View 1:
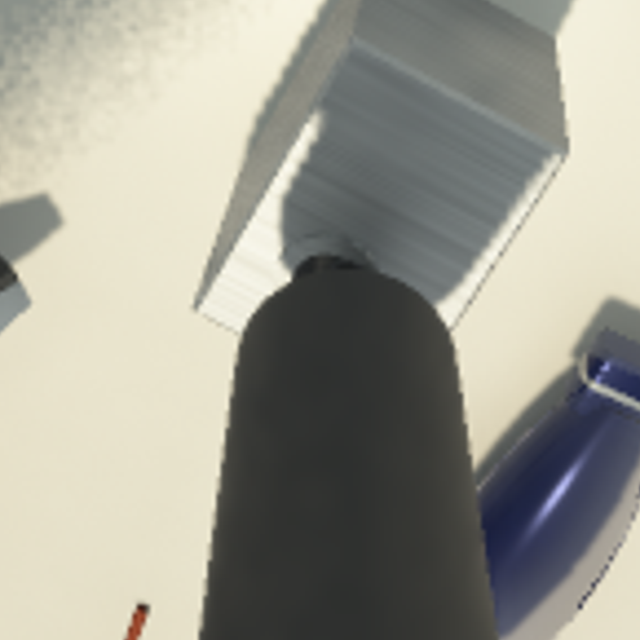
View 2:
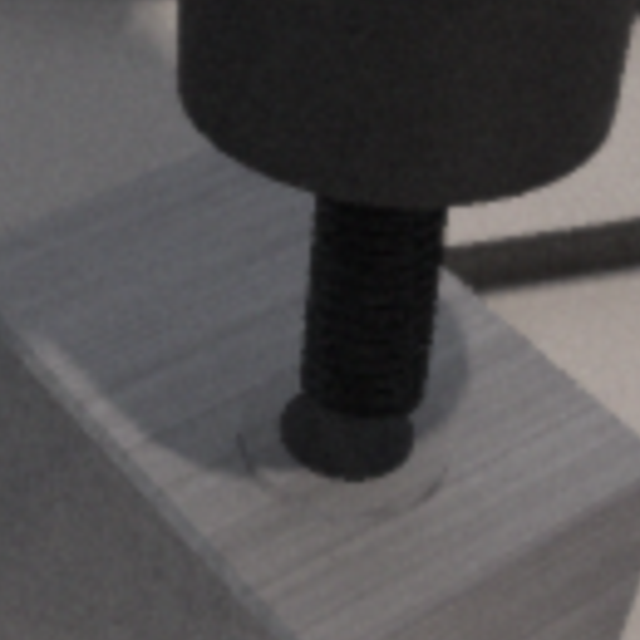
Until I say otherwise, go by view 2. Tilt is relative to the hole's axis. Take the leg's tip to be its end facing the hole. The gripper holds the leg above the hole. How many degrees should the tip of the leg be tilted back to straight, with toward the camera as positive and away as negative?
-5°
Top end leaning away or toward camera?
away
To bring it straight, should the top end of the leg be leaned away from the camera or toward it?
Lean it 5 degrees toward the camera.
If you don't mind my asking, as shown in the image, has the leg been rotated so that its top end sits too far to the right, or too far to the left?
Its top end sits 3° too far to the left.
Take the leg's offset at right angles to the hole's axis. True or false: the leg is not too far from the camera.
False
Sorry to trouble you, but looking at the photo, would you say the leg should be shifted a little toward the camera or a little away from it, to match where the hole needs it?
toward
